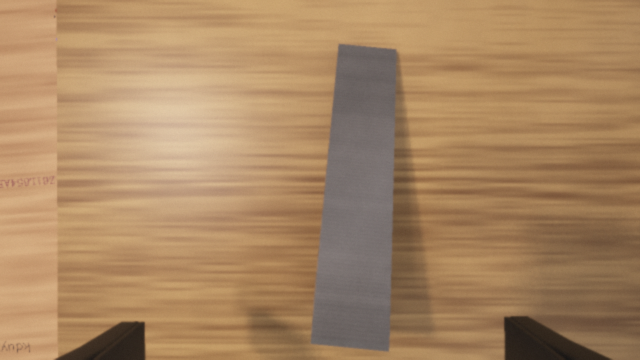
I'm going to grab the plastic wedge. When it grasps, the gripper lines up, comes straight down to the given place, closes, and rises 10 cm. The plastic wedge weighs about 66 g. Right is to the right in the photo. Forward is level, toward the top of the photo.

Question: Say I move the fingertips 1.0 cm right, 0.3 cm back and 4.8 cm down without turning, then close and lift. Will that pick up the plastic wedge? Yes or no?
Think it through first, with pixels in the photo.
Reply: Open fingertips: (223, 300) and (472, 297)
Their height above the table: 0.9 cm
Way in: clear.
The fingers overlap it by 3.7 cm from their tips.
Width at the pads: 2.5 cm
Once gripped, the pads press on it head-on.
Weight: about 66 g
Center of mass: (353, 215), 3.7 cm horizontally from the middle of where it's gripped
The pads can hold that.
Answer: Yes
